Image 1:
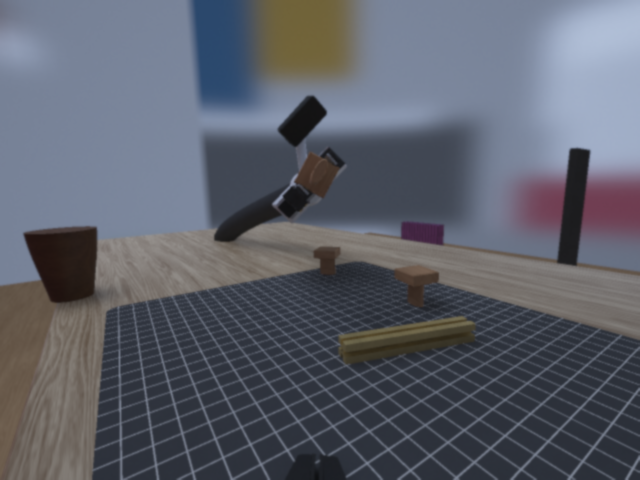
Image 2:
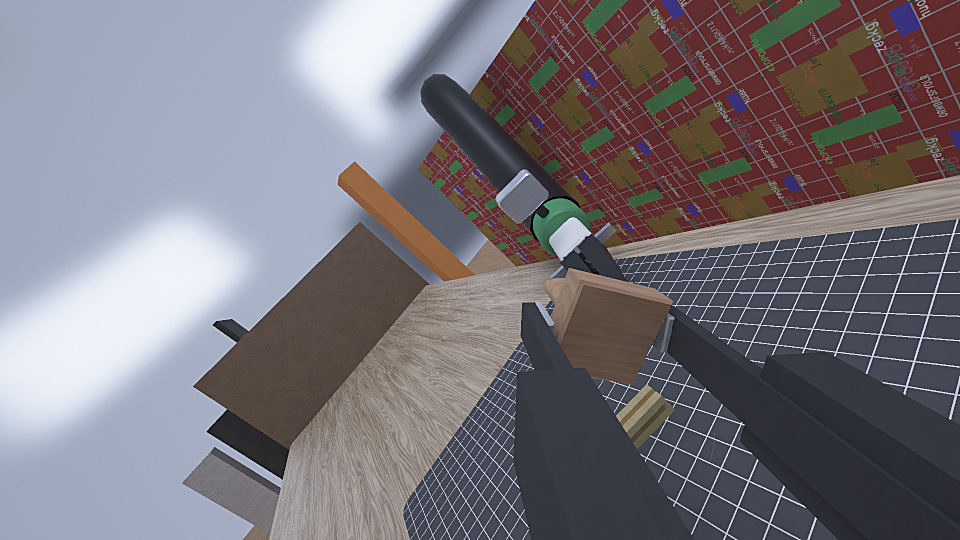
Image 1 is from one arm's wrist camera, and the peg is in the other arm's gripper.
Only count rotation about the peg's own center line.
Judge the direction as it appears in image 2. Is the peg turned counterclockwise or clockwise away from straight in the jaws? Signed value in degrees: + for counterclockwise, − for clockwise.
-16

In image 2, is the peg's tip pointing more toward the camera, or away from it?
away

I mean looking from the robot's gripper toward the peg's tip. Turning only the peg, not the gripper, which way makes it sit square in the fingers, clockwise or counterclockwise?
counterclockwise

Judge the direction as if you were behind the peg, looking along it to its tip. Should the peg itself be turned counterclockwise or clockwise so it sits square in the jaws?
counterclockwise

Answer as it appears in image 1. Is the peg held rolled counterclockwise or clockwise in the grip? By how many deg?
counterclockwise, 16°
